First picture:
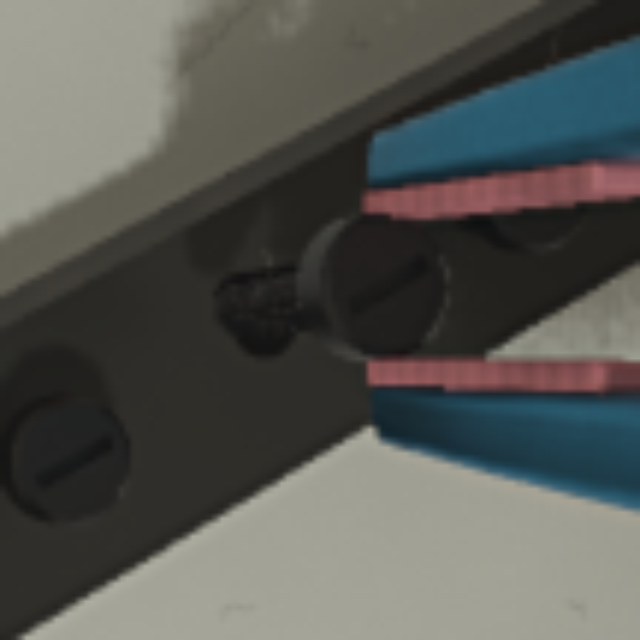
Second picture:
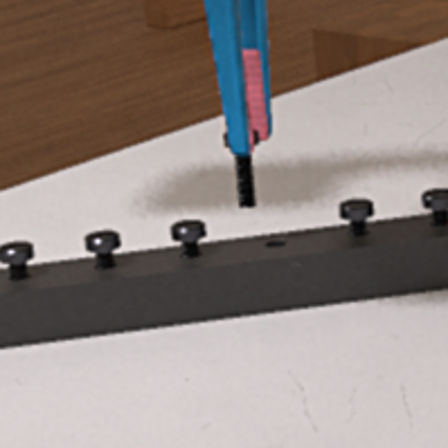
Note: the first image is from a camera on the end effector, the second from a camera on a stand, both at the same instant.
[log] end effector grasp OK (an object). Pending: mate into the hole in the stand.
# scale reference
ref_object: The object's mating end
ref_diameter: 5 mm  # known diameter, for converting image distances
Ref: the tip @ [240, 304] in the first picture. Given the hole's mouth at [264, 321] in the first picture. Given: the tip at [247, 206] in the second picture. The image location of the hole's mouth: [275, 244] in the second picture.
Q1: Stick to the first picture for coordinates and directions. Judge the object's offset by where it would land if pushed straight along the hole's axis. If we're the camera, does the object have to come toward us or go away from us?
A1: away from us
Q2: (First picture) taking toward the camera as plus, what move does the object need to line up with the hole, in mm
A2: -7 mm
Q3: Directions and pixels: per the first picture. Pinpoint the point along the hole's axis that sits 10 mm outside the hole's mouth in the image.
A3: [327, 320]
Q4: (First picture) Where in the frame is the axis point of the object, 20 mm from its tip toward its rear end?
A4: [384, 285]
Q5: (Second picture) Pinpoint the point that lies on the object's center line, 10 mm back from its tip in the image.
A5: [244, 170]
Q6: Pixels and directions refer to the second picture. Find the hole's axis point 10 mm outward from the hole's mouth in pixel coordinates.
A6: [271, 208]
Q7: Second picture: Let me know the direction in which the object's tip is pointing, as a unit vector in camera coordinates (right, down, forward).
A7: [0.05, 0.95, 0.31]
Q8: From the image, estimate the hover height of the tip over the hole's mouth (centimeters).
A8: 1.0 cm
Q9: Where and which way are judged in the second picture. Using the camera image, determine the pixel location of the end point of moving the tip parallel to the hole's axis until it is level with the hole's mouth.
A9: [251, 242]
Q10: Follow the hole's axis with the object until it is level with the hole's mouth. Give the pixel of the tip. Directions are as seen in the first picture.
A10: [181, 306]
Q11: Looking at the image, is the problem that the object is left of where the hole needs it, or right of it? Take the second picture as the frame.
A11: It's left of it.
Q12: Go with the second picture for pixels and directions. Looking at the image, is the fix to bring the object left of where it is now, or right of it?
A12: The fix is to bring it right.
